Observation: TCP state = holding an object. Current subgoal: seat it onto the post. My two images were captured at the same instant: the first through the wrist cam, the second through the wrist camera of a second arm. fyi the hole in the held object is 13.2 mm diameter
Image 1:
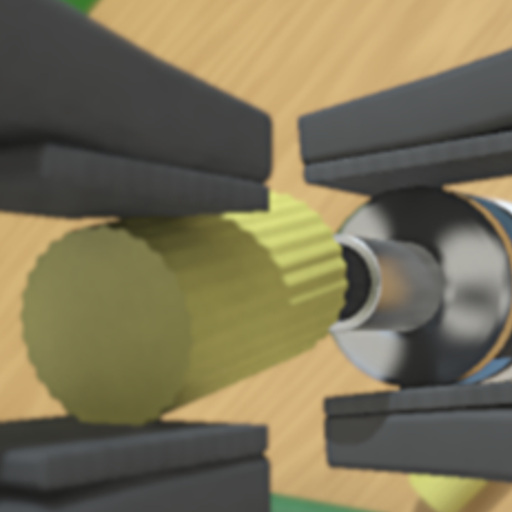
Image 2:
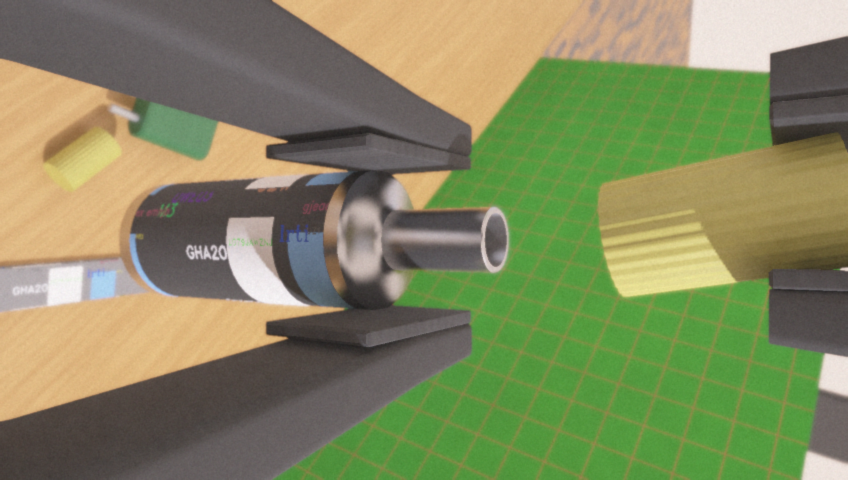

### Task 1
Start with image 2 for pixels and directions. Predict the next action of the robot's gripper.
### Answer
Swing the object's back end 10° down in the image, pivoting on its leading end. Shift the object 2 mm farther from the camera. Then push it straight on.
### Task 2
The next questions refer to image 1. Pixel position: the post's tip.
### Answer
(334, 282)
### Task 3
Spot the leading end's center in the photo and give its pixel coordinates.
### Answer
(268, 275)
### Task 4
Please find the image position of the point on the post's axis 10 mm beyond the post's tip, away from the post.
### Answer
(295, 280)
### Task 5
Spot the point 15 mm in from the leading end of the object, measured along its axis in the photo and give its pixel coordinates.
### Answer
(192, 300)
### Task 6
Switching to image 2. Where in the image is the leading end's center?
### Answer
(615, 239)
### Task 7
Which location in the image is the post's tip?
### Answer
(496, 239)
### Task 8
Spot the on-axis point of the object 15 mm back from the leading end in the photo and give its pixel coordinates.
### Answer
(724, 220)
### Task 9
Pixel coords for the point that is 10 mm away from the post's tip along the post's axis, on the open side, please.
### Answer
(553, 239)
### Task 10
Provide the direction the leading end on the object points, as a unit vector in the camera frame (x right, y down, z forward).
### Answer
[-0.86, 0.18, 0.49]
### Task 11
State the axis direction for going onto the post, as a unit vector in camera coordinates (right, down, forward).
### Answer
[-0.86, 0.00, 0.51]
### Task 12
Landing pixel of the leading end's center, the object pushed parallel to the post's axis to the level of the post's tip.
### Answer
(491, 239)
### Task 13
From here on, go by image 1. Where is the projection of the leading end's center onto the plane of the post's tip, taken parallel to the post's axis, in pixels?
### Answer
(351, 281)
